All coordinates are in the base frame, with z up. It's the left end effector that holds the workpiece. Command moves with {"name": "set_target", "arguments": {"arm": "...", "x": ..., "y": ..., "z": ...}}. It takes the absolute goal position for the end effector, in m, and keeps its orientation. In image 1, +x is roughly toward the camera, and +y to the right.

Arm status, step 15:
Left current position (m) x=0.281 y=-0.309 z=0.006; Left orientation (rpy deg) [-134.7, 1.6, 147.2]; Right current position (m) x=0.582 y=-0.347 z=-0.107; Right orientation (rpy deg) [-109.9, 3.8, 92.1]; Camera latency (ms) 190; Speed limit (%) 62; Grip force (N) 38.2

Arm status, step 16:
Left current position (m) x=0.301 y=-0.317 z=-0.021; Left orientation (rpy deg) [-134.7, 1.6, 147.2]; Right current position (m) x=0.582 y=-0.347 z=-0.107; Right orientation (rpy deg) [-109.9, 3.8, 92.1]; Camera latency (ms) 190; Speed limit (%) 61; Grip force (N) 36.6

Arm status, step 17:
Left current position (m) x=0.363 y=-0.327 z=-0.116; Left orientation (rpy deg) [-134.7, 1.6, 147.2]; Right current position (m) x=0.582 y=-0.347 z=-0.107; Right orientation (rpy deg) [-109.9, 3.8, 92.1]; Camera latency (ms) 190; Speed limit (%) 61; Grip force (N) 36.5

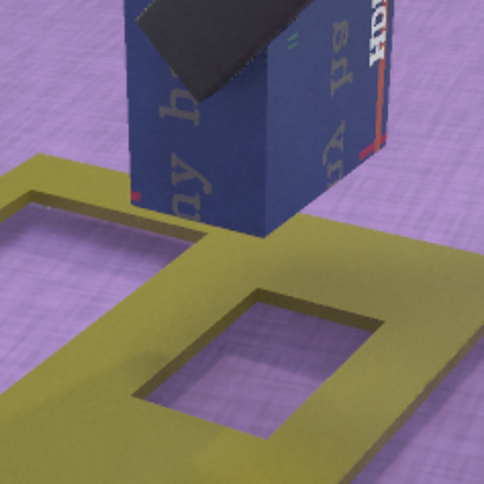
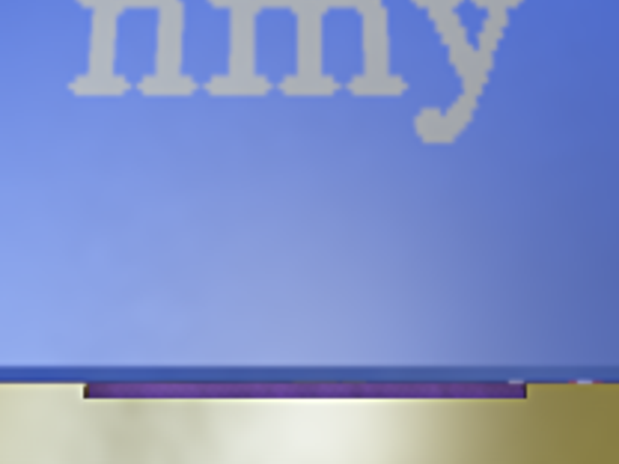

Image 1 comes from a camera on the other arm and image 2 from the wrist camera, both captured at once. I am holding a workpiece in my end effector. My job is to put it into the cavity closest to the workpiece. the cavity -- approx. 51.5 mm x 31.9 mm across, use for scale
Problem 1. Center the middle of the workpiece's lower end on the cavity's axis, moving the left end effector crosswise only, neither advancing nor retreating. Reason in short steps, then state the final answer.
Now at x=0.363 y=-0.327 z=-0.116
Move by x=0.000 y=-0.001 z=0.000
x: 0.363 + 0.000 = 0.363
y: -0.327 - 0.001 = -0.328
z: -0.116 + 0.000 = -0.116
Final answer: {"name": "set_target", "arguments": {"arm": "left", "x": 0.363, "y": -0.328, "z": -0.116}}
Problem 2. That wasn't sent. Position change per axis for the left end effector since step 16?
x=0.062 y=-0.010 z=-0.095
